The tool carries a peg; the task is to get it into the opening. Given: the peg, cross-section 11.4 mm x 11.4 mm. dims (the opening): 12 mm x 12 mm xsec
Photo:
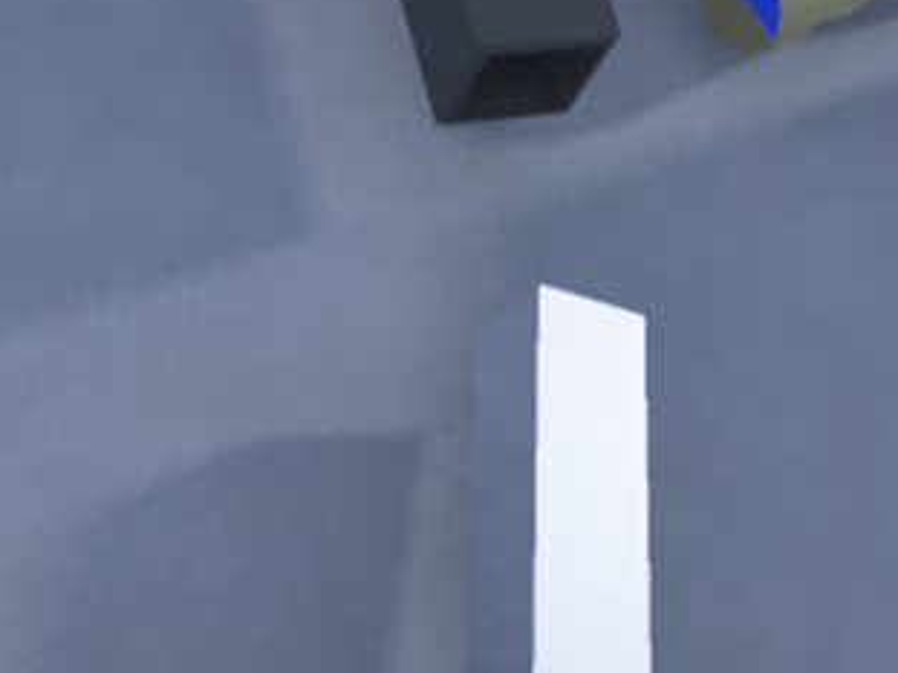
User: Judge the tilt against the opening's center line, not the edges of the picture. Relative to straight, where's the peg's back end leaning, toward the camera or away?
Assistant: It's leaning toward the camera.
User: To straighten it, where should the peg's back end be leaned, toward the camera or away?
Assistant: It should be leaned away from the camera.
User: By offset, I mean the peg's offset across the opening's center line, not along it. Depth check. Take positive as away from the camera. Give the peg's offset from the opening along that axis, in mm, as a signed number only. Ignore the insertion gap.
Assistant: +4.5
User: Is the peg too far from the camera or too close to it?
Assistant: Too far from the camera, by 4.5 mm.
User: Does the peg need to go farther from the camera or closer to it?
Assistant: Closer to the camera, by 4.5 mm.
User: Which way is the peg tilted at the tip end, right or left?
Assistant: Right
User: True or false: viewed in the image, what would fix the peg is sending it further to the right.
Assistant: True
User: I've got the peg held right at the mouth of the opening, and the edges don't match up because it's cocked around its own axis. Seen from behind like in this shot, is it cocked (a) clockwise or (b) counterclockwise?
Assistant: a
